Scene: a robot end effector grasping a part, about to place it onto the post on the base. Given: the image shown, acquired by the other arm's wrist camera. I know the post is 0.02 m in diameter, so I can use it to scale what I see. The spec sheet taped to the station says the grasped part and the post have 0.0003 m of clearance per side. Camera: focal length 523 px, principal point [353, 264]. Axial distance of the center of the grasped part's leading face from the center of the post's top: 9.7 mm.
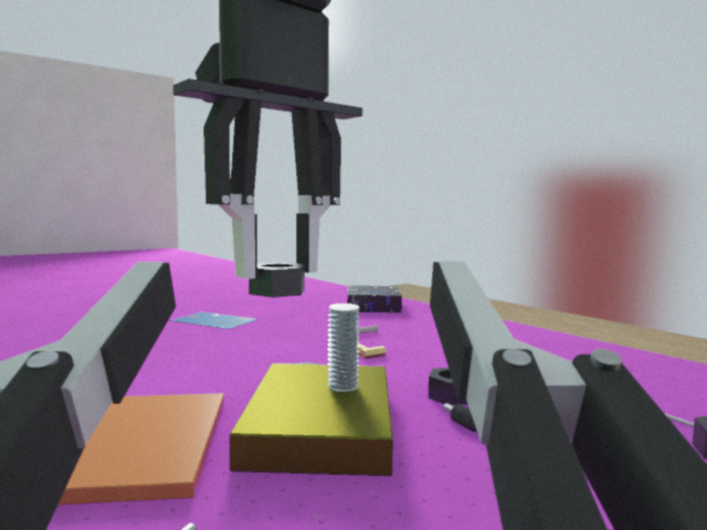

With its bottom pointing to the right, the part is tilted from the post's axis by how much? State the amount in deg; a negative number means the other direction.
0
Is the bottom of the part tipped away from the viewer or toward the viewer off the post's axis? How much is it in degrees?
0°
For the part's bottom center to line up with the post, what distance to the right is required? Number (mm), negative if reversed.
41.9
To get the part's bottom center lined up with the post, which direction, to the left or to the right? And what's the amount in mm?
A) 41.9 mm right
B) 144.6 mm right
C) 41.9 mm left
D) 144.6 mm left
A
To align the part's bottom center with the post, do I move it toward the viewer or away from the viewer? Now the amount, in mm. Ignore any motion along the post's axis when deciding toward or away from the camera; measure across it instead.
Unclear from this view: somewhere between 6.0 mm toward and 9.0 mm away. I'd look again from closer, or from another side.
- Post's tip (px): [344, 306]
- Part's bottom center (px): [277, 292]
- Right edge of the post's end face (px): [358, 306]
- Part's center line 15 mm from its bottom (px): [277, 268]
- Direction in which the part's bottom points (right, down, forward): [-0.01, 0.99, 0.12]
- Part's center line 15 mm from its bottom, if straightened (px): [277, 268]
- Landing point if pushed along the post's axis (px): [277, 307]
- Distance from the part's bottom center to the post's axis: 42.0 mm
